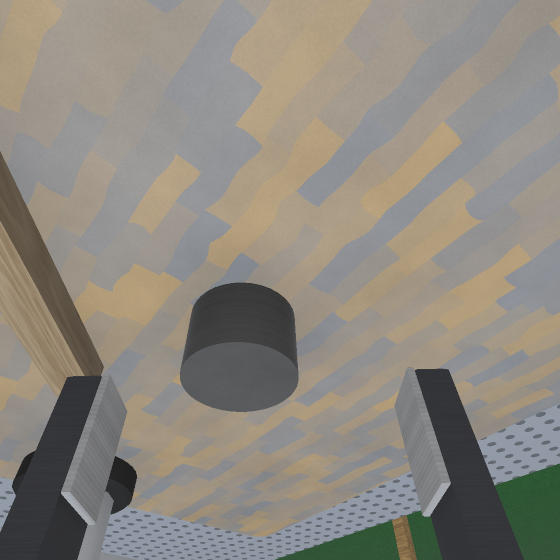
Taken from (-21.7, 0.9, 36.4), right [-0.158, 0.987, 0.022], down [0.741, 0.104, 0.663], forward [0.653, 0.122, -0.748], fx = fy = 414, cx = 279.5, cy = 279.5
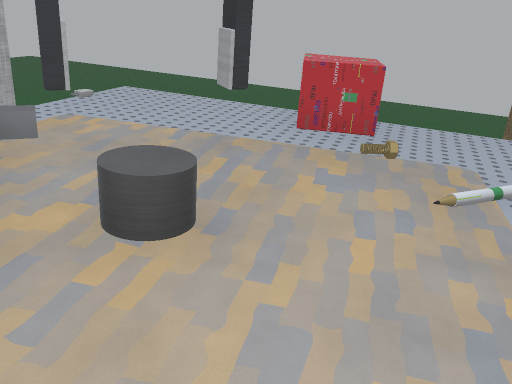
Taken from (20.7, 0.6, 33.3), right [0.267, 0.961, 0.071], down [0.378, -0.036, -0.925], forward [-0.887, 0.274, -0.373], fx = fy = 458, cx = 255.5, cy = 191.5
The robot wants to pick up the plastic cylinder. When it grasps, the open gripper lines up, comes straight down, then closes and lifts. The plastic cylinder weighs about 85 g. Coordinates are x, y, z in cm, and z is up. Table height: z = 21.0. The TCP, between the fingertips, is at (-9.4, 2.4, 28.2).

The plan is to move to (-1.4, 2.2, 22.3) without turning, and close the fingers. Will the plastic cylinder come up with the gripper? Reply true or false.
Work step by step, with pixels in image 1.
Open fingertips: (155, 381) and (324, 378)
Their height above the table: 1.3 cm
Way in: clear.
The fingers overlap it by 2.5 cm from their tips.
They only catch its edge, so the first finger pushes it aside.
Answer: false

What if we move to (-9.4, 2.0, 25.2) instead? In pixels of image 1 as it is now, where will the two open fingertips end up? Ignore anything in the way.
(129, 326) and (372, 322)

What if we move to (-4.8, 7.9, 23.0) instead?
(262, 363) and (445, 359)
